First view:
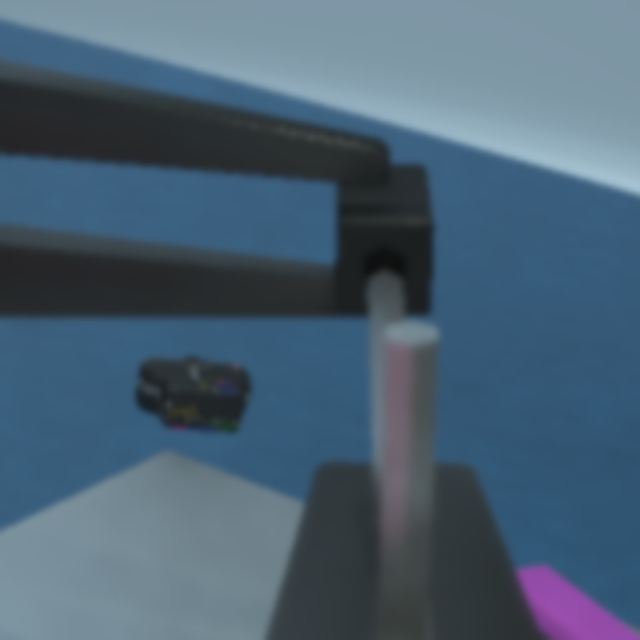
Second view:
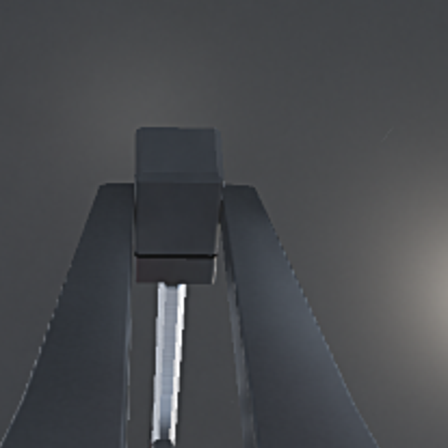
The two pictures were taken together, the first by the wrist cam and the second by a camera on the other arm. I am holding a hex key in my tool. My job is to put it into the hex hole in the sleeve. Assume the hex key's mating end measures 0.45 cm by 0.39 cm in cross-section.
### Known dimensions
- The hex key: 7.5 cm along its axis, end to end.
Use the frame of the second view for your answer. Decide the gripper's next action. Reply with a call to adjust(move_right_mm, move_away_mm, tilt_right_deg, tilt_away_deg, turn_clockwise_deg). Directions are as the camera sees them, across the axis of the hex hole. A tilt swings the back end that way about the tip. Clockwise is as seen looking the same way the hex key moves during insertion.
adjust(0.1, 0.0, 0, 0, 0)
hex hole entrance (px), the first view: [384, 269]
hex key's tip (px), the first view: [385, 286]
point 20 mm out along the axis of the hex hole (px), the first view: [387, 333]
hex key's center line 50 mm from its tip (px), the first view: [395, 485]
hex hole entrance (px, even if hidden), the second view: [174, 257]
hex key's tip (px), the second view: [172, 279]
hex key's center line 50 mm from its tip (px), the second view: [163, 436]
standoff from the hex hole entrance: 5.5 mm
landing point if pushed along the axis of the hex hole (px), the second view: [173, 257]
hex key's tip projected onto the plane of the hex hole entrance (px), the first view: [384, 270]
